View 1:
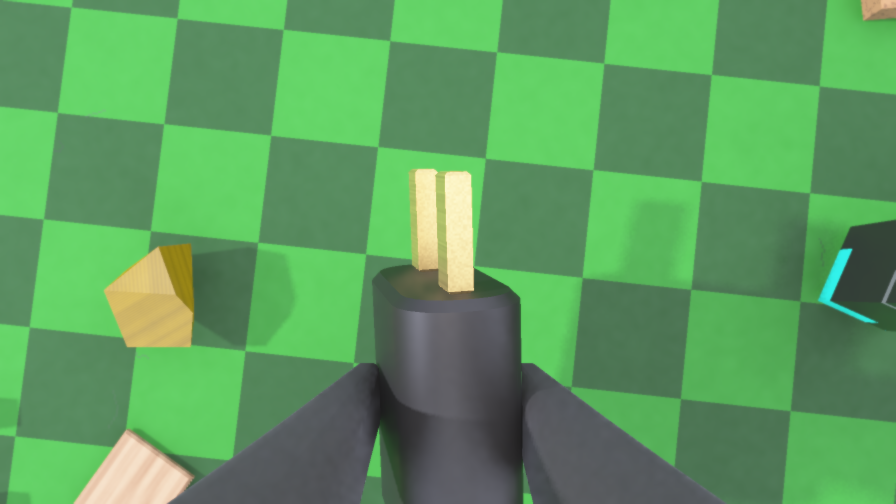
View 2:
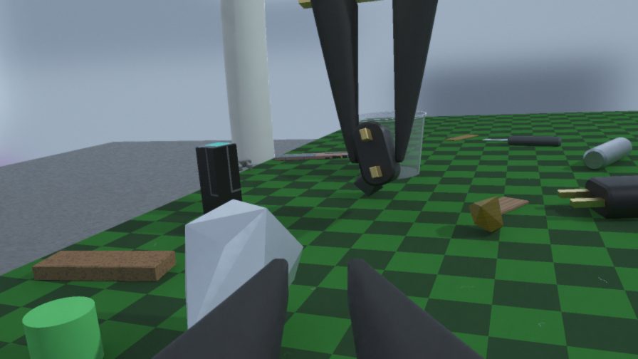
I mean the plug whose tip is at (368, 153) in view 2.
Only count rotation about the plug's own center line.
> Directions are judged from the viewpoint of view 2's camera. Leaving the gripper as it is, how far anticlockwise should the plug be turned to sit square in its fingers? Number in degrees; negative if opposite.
-14
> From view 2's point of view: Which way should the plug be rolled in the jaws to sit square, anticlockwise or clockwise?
clockwise
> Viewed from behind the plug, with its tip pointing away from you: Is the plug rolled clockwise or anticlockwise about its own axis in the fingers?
clockwise
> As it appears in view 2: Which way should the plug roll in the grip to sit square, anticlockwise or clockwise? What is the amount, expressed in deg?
clockwise, 14°
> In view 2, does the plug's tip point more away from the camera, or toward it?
toward
